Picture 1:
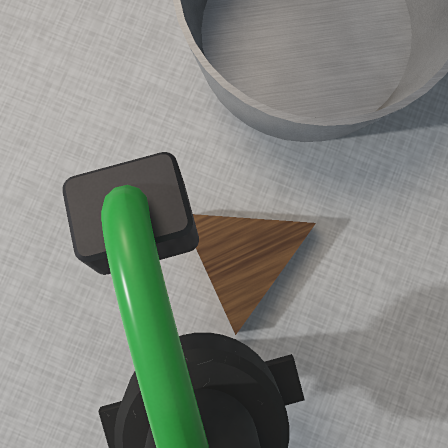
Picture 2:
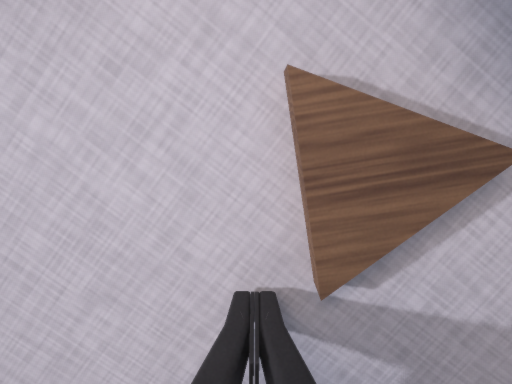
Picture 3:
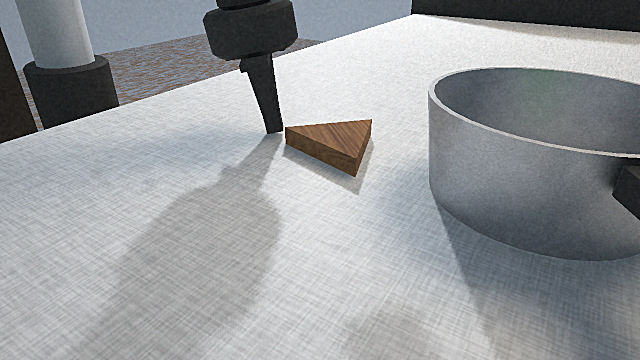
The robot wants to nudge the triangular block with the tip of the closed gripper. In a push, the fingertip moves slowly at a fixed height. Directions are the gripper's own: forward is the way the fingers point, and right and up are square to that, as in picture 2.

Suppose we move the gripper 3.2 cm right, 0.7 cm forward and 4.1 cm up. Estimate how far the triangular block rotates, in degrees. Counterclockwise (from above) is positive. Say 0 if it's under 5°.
23
